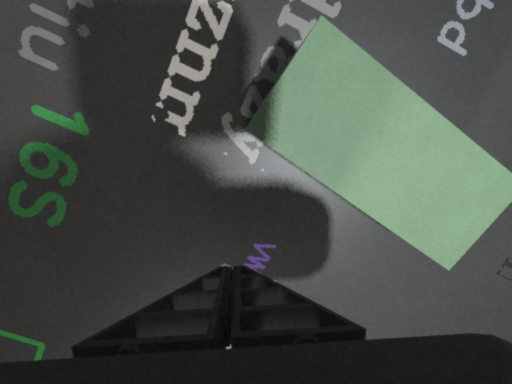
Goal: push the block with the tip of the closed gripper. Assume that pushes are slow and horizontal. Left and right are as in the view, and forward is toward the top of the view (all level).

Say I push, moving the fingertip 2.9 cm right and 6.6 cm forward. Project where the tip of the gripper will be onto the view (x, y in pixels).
[316, 100]

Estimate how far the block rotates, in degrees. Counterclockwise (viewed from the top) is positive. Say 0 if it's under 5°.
-35

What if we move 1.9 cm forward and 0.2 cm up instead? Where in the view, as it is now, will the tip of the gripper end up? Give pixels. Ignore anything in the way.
[231, 234]

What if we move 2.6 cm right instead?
[298, 277]
